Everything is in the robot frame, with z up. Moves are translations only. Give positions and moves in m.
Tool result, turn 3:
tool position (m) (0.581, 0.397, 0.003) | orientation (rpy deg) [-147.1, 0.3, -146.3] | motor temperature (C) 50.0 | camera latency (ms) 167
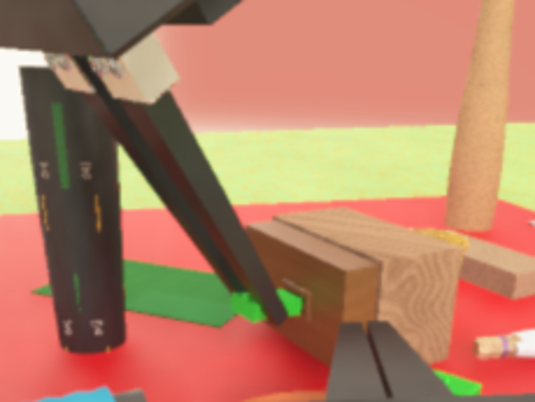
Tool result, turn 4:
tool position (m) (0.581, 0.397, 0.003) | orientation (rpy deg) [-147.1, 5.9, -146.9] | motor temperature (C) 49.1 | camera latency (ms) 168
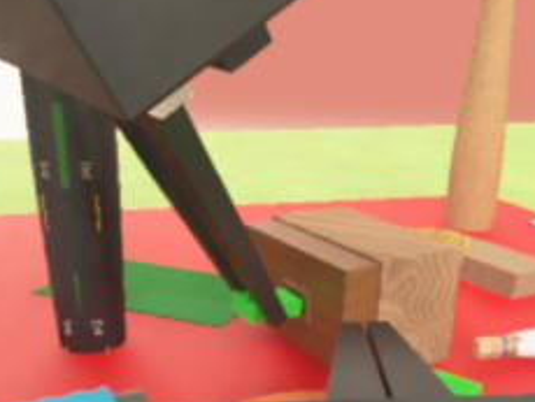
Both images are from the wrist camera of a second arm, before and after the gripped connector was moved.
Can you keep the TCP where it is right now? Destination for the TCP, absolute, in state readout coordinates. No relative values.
(0.581, 0.397, 0.003)
